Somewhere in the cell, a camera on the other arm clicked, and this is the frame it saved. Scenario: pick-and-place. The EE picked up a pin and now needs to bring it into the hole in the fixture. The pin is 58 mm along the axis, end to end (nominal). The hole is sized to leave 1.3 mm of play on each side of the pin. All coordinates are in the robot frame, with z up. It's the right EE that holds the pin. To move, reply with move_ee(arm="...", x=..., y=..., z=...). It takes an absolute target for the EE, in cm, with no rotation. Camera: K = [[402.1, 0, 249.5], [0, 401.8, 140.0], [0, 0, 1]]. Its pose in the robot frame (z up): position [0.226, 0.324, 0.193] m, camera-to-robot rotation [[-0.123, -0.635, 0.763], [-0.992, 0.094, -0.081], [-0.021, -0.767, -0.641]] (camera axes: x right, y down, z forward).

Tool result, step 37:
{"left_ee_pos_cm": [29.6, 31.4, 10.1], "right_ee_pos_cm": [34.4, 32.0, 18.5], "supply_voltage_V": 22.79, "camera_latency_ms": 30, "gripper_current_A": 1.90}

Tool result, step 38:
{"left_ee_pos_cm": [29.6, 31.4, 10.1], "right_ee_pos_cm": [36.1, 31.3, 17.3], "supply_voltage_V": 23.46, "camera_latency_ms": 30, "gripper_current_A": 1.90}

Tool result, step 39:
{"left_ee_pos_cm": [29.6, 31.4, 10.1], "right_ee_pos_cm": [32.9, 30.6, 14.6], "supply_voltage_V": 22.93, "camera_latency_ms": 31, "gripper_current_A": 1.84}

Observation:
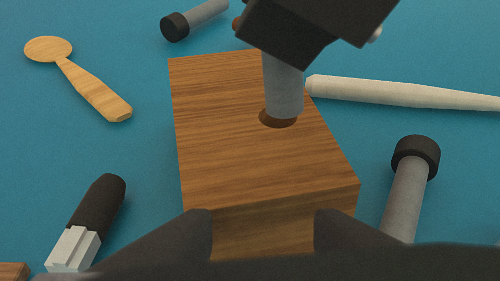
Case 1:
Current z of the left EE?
10.1
